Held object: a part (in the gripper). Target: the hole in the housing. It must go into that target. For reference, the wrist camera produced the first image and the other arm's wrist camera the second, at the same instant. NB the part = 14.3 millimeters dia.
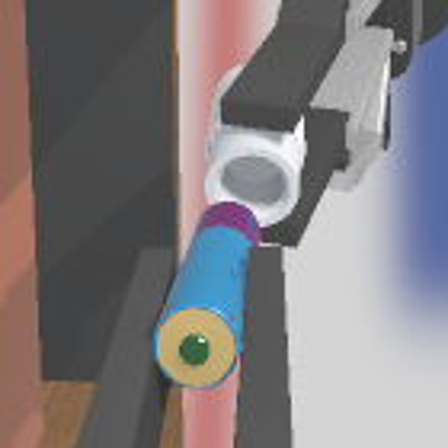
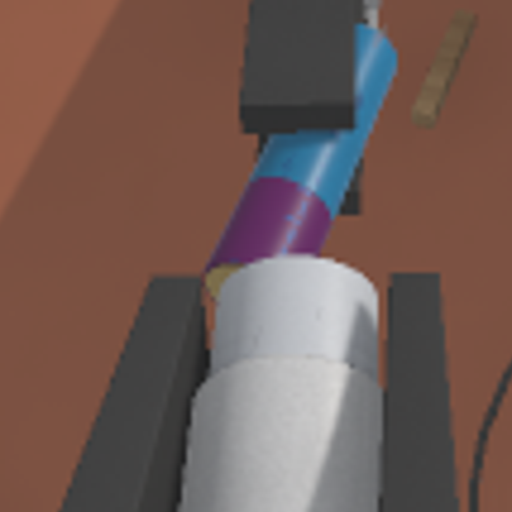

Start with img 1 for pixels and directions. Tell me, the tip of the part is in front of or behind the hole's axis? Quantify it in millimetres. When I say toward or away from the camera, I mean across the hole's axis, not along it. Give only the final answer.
8 mm behind
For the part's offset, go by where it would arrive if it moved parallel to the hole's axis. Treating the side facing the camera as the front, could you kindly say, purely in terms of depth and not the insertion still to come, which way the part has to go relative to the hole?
Toward the front
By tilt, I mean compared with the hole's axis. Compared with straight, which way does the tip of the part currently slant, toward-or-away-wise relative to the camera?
Away from the camera
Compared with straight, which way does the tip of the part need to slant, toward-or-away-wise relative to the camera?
Toward the camera
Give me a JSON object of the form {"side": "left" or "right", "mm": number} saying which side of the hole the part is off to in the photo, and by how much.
{"side": "left", "mm": 4}
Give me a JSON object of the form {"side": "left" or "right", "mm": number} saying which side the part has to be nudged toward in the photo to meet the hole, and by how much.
{"side": "right", "mm": 4}
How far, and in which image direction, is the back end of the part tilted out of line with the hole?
3° to the left
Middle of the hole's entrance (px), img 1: [251, 188]
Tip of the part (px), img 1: [228, 231]
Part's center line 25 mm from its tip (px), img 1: [214, 280]
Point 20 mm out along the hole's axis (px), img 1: [247, 248]
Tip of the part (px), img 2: [247, 295]
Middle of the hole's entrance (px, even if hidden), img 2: [298, 303]
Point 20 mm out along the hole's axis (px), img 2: [304, 183]
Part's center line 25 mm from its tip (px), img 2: [309, 161]
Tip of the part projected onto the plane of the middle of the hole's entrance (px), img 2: [244, 327]
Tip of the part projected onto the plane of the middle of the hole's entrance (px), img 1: [230, 217]
